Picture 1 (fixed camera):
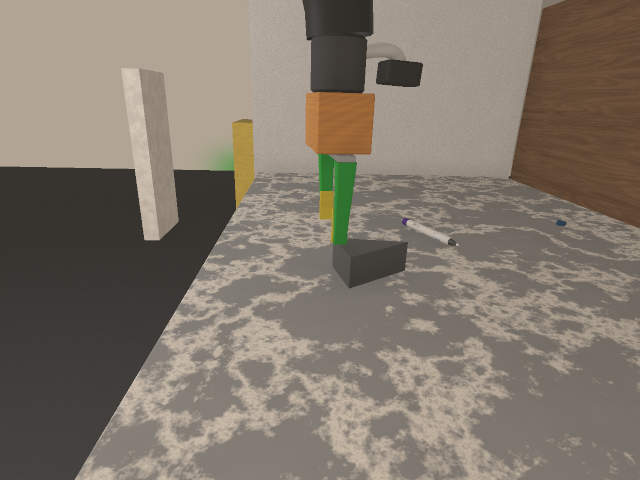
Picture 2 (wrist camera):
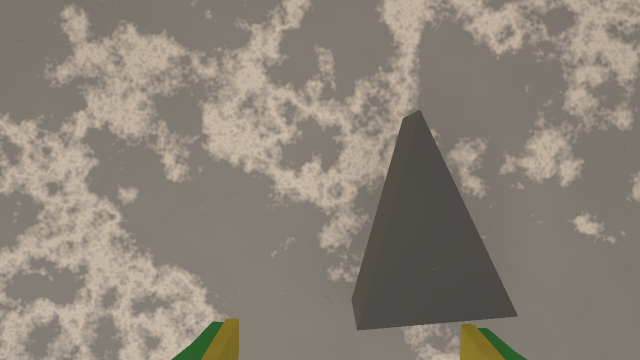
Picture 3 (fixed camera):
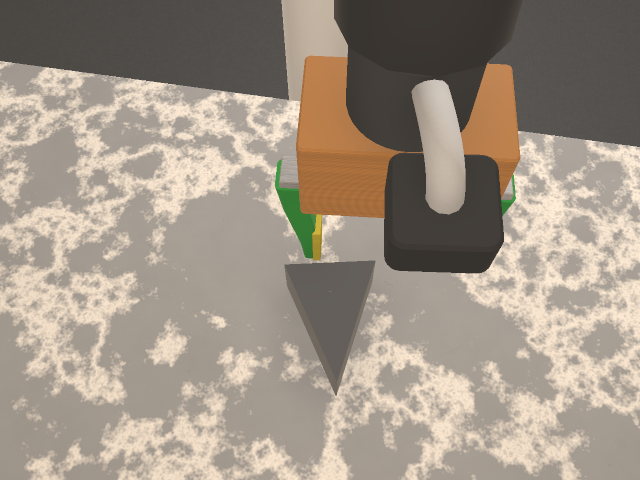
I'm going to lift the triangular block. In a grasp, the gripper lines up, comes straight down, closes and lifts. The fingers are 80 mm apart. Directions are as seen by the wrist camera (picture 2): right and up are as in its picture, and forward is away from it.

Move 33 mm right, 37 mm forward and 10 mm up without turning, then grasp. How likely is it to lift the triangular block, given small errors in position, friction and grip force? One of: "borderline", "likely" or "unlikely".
likely

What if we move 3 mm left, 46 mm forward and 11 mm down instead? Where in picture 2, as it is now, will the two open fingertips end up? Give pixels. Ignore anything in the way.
(250, 328) and (422, 332)

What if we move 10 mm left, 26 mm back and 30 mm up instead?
(191, 272) and (454, 278)

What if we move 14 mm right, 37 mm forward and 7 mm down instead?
(285, 328) and (464, 332)

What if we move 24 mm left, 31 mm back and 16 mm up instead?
(136, 323) and (410, 330)

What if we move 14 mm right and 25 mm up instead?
(277, 272) and (498, 277)
